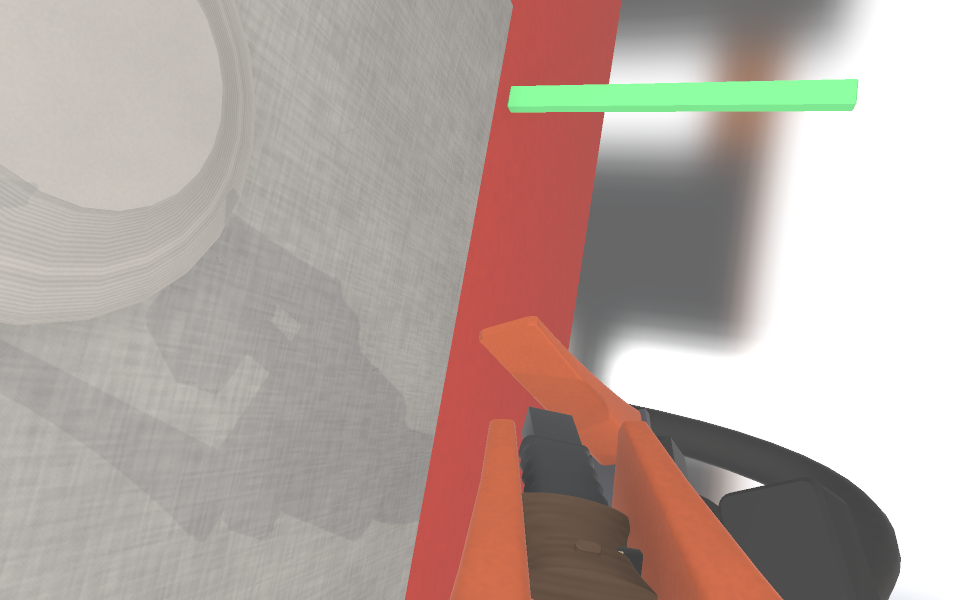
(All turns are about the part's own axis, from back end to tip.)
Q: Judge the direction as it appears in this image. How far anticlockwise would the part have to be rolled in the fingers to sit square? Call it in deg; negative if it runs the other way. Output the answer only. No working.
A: 13

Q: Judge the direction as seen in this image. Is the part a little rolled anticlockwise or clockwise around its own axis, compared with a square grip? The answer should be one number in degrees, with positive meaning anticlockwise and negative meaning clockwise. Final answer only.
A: -13

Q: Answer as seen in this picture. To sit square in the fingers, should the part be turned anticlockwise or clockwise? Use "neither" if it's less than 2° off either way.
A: Anticlockwise
